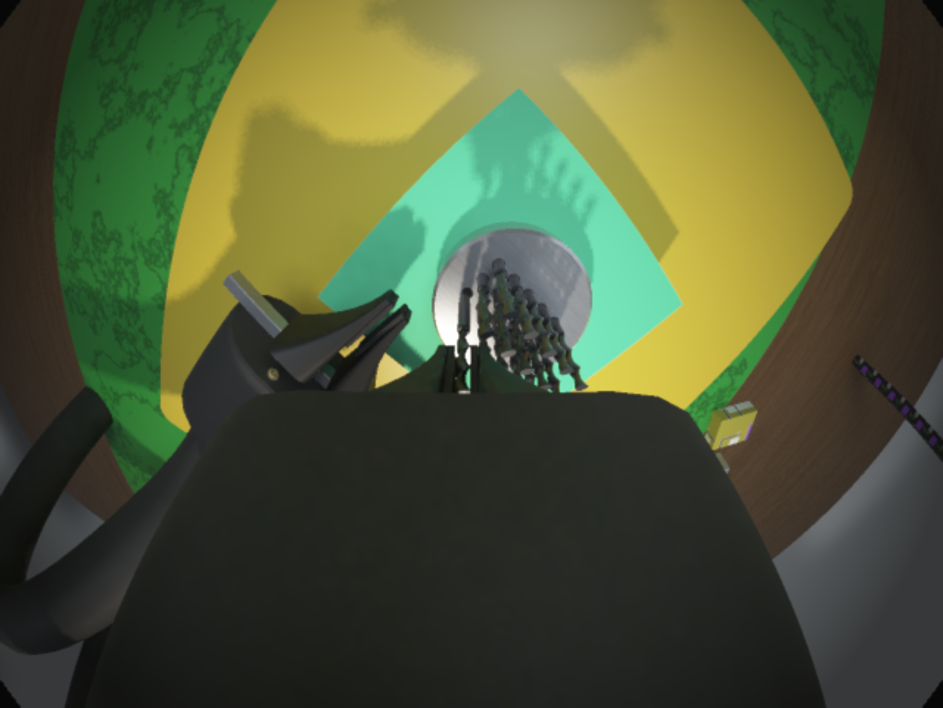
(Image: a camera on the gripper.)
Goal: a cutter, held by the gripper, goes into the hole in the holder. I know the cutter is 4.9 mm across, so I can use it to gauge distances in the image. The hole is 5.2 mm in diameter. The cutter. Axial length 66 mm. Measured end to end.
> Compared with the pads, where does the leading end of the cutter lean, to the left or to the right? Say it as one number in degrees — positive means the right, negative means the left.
-0.3
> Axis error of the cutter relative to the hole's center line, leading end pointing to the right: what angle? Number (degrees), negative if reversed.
-0.2
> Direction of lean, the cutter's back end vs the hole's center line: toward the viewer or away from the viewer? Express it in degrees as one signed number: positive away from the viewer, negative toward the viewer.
-0.2
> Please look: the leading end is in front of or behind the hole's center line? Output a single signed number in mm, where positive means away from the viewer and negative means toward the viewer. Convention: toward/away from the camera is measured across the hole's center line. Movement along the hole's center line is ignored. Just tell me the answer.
2.1
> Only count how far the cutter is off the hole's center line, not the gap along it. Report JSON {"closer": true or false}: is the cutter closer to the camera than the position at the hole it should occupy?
{"closer": false}
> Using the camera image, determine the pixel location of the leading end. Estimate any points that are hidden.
[464, 299]
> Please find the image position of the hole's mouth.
[467, 293]
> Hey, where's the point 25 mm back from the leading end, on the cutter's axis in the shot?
[463, 325]
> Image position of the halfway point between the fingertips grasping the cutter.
[463, 362]
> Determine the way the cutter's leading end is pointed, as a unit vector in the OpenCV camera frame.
[-0.01, -0.52, 0.86]
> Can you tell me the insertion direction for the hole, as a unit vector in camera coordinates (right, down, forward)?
[0.00, -0.52, 0.85]
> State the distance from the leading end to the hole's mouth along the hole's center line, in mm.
1.4
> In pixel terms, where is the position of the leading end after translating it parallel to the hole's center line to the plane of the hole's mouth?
[464, 298]
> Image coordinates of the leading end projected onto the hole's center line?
[466, 294]
